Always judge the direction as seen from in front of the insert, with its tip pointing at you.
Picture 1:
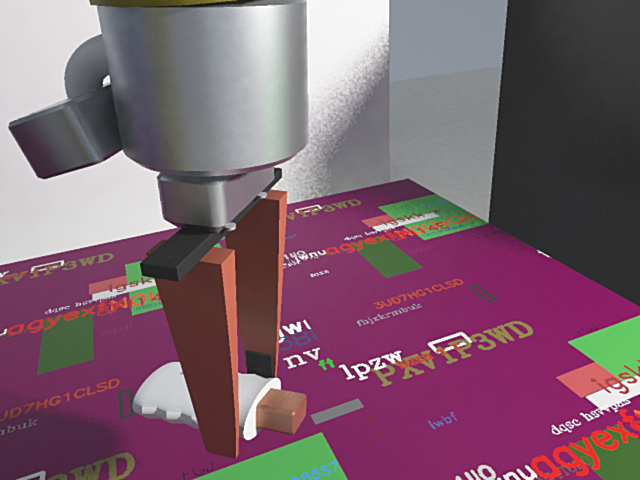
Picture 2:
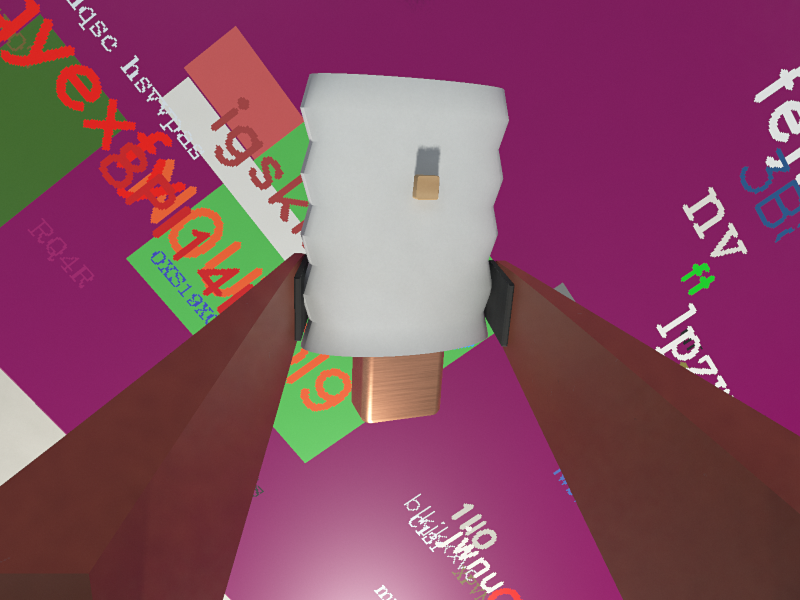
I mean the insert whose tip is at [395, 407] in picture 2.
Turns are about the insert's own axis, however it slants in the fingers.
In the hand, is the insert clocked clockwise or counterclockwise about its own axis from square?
clockwise
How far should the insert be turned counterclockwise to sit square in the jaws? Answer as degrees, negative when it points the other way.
17.1
